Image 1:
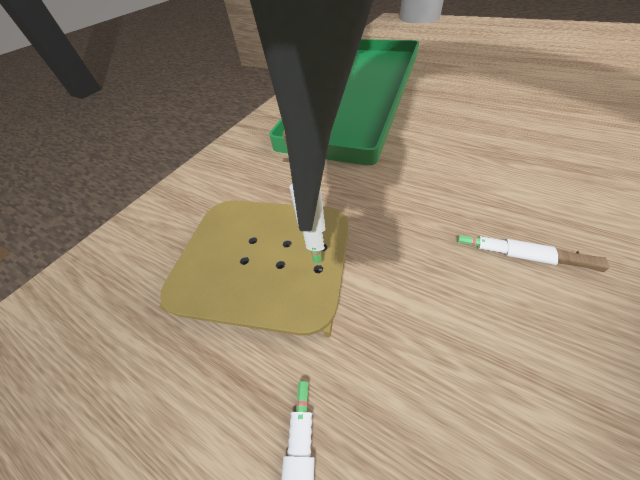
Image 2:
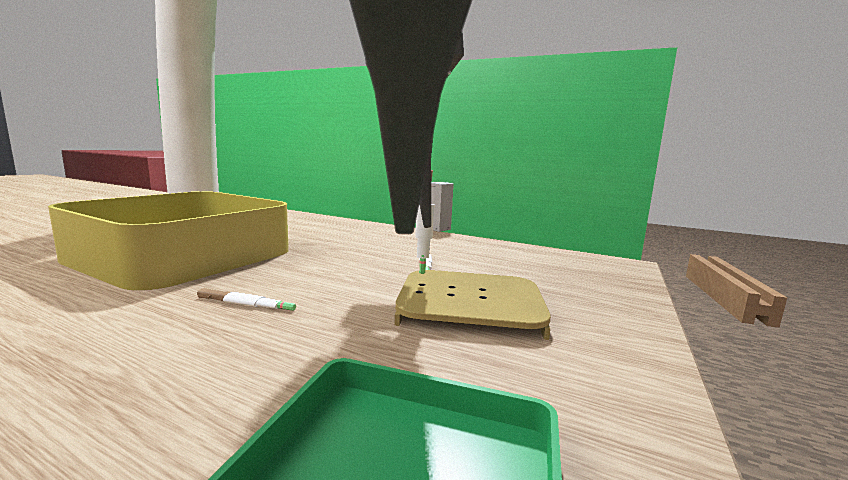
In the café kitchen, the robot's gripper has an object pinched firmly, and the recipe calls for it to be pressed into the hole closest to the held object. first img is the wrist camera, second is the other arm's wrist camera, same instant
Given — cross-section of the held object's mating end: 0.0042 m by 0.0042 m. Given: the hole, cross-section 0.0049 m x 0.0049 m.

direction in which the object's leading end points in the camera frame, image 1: [0.08, 0.63, 0.78]
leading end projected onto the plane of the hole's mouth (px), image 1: (318, 269)
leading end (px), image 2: (422, 272)
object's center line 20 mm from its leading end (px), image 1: (313, 235)
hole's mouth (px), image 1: (318, 269)
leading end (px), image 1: (317, 260)
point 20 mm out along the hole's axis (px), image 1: (314, 246)
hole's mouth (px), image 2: (422, 284)
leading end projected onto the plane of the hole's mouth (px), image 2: (421, 284)
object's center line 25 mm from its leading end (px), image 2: (423, 237)
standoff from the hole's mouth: 9 mm
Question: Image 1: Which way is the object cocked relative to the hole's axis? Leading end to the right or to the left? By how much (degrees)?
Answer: 0°
